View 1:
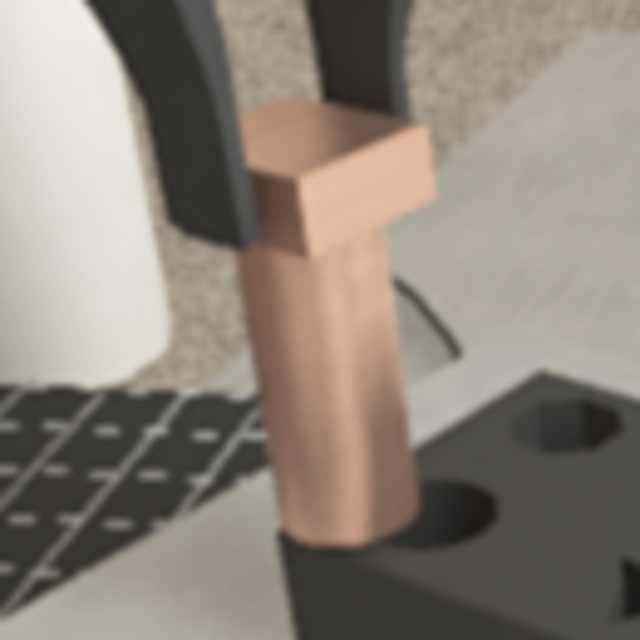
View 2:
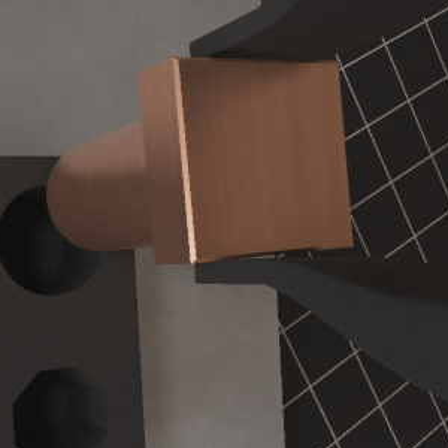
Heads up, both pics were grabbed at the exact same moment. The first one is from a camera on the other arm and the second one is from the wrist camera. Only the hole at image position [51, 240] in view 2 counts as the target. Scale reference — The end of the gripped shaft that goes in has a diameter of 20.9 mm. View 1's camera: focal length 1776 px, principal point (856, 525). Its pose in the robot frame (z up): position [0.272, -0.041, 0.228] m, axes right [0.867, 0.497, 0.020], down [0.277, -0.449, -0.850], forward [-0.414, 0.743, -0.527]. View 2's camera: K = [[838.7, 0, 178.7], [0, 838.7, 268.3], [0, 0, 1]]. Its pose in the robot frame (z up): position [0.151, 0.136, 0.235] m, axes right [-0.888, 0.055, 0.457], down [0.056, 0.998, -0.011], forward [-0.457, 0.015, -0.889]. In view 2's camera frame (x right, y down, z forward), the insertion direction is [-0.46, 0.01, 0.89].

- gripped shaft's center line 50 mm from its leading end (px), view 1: (303, 201)
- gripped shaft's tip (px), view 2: (98, 197)
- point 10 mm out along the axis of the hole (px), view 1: (425, 458)
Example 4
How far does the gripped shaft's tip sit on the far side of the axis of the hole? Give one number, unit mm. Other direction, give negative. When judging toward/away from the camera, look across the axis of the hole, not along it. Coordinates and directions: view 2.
10.3
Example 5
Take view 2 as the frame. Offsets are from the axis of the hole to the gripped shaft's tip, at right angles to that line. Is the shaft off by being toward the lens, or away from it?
Away from the lens, 10.3 mm.
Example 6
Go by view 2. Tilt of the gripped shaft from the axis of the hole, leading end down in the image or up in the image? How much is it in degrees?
0°
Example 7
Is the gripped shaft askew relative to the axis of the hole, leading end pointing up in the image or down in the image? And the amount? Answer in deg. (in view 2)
0°
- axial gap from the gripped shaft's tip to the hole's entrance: 2.0 mm
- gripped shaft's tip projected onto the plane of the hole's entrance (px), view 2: (94, 198)
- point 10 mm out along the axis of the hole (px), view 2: (69, 237)
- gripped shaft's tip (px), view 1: (349, 508)
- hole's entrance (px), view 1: (432, 514)
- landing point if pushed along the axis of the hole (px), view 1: (351, 520)
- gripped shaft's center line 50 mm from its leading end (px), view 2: (232, 165)
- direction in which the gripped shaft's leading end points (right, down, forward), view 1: [-0.02, 0.85, 0.53]
